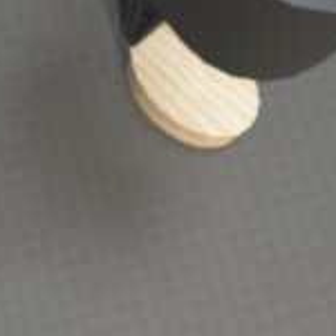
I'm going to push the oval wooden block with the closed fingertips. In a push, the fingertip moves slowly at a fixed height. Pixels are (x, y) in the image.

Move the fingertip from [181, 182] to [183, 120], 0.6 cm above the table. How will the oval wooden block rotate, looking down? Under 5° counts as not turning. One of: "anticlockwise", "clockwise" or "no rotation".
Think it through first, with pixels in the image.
In the image, it goes mostly up.
The center of mass is at [189, 83]. Projected to the push's height, it's at [186, 88].
The push's line passes through the center of mass.
Pushing up, through the center of mass, slides it with almost no turn.
Answer: no rotation
